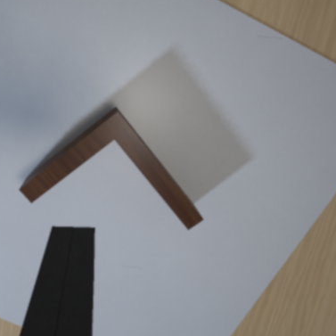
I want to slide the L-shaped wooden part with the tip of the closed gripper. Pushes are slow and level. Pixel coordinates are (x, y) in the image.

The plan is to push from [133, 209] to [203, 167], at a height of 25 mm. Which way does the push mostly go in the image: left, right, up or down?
right

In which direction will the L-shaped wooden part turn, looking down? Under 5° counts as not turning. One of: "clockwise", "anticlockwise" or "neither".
anticlockwise
